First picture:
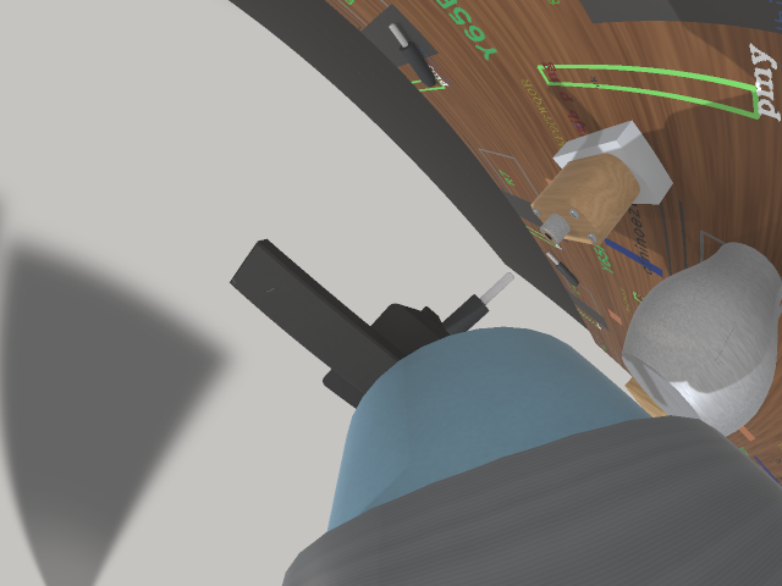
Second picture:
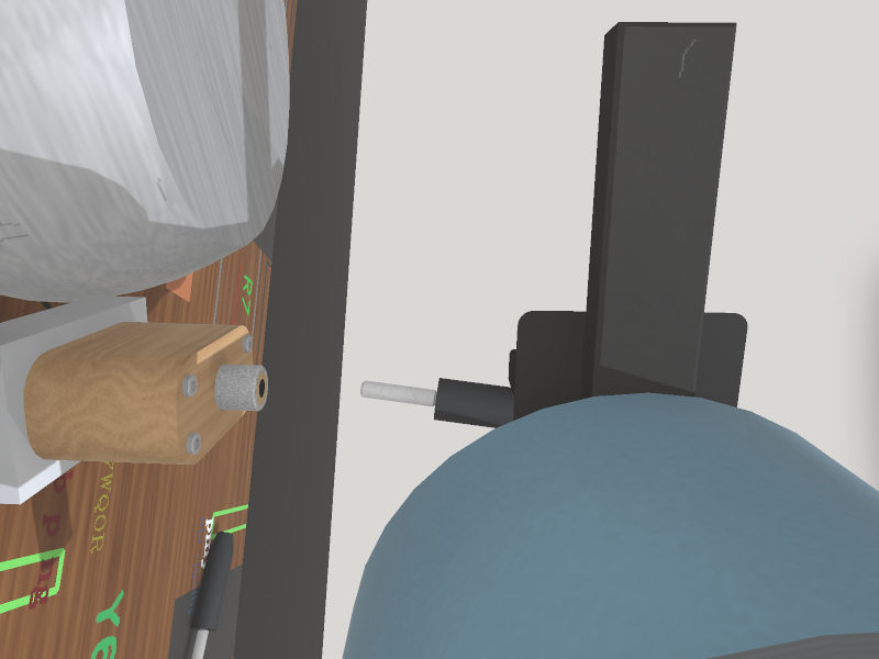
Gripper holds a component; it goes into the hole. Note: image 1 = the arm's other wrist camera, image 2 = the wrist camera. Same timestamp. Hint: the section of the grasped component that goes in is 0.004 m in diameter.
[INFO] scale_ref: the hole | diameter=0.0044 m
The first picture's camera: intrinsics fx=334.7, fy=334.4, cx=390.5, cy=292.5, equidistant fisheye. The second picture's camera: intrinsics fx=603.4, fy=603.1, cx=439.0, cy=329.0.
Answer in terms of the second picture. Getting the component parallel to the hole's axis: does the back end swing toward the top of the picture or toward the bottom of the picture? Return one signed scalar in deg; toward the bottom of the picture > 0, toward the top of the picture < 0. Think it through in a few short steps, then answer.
Tip at [361, 388]
30 mm back along its center line: [486, 405]
If it were straight, that would be at [487, 392]
The difference has a component of 12.6 px toward the bottom of the picture
At about 4.25 px/mm, that's 12.6 / 4.25 = 3.0 mm
Its back end leans asin(3.0 / 30) = 6° that way, so its tip points toward the top of the picture
Final answer: -6
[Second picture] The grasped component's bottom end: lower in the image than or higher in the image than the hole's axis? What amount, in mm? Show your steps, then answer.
Tip at [361, 388], hole at [261, 388]
Gap along the axis ≈ 23.2 mm
Pushed straight in, it lands at [264, 385]
Its miss has a component of 3.1 px toward the top of the picture
Scale that way ≈ 4.25 px/mm
Offset = 3.1 / 4.25 = 0.7 mm
Final answer: higher, 0.7 mm
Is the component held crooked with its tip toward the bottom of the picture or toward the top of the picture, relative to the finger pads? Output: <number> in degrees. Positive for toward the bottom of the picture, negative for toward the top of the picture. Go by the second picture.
-6
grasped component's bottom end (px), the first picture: [511, 274]
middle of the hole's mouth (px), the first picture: [548, 236]
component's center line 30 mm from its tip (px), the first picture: [461, 321]
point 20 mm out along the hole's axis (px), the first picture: [518, 269]
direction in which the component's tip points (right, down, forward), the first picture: [0.73, -0.67, -0.11]
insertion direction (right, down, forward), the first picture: [0.67, -0.72, -0.17]
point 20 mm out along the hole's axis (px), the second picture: [346, 391]
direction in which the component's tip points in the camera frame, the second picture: [-0.99, -0.13, 0.04]
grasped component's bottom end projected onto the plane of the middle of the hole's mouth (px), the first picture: [546, 236]
